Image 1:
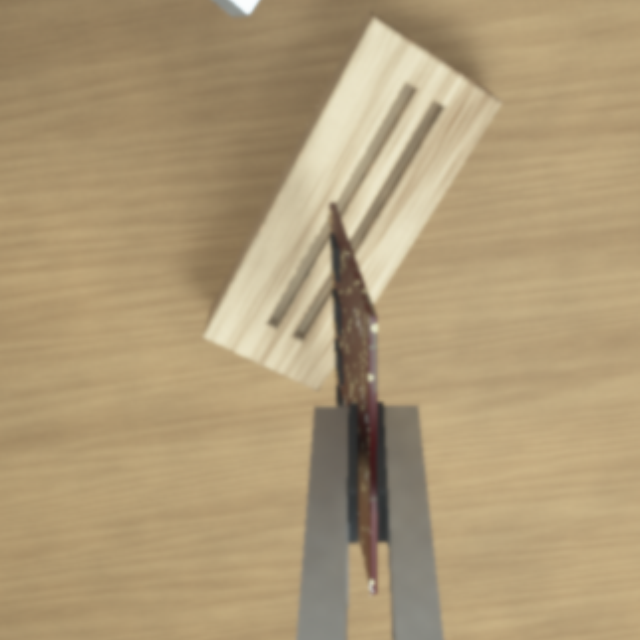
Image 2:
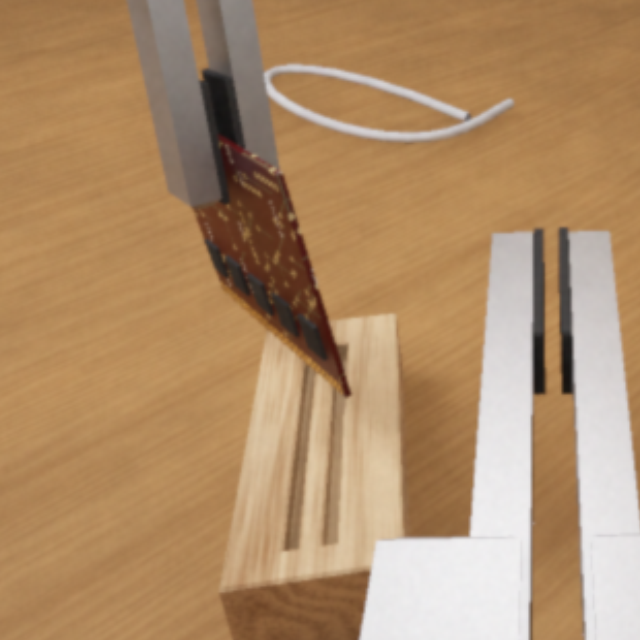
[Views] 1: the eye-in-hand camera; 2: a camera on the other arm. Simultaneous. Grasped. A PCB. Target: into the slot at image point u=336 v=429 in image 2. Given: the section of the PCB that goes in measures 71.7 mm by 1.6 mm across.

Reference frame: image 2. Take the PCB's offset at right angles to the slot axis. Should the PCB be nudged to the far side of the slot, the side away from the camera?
No

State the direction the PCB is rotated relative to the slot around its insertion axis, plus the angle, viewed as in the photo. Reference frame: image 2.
counterclockwise, 32°

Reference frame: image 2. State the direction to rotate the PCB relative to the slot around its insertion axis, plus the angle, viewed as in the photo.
clockwise, 32°

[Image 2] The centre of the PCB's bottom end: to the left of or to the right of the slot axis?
Left

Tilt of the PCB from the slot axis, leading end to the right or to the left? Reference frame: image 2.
Right

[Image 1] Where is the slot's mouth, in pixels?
[336, 215]

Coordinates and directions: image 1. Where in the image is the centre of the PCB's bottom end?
[336, 332]

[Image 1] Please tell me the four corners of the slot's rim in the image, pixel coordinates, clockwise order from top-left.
[405, 82], [416, 89], [277, 329], [266, 323]

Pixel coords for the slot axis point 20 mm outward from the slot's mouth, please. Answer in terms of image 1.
[338, 240]

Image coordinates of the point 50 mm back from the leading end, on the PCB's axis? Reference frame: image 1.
[366, 444]

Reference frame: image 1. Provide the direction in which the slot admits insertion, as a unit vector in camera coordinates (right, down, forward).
[-0.07, -0.51, 0.86]

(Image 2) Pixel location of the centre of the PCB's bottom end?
[281, 338]

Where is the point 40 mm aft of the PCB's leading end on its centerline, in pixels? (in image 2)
[235, 206]

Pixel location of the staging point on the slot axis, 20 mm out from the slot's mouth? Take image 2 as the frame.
[325, 364]

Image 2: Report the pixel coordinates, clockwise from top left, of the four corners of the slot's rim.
[335, 343], [347, 342], [337, 542], [322, 544]

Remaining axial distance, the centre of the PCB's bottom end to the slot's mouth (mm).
12.1 mm

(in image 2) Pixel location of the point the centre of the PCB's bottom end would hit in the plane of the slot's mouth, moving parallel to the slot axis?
[288, 374]

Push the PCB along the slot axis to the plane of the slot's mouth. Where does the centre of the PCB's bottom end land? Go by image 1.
[335, 313]
